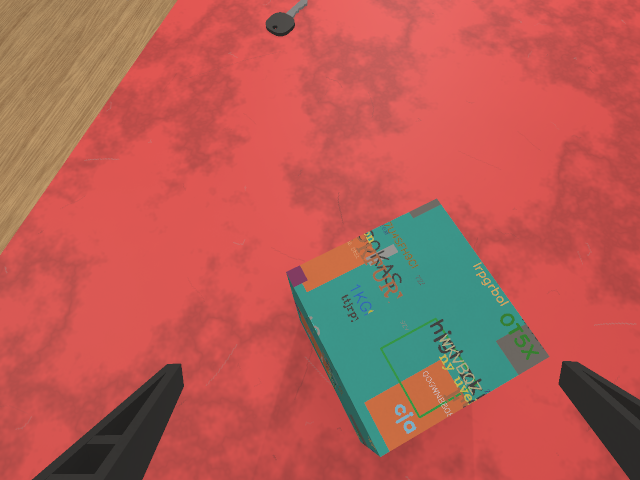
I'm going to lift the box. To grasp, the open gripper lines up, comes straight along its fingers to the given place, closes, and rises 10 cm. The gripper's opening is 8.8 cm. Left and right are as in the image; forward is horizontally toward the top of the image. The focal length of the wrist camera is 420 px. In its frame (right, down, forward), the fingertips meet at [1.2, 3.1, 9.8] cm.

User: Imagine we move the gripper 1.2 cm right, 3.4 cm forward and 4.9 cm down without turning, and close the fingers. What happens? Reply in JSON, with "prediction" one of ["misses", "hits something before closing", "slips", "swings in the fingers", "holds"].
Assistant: {"prediction": "hits something before closing"}

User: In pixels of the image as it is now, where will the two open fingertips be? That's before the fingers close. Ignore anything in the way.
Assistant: [267, 292] and [505, 290]
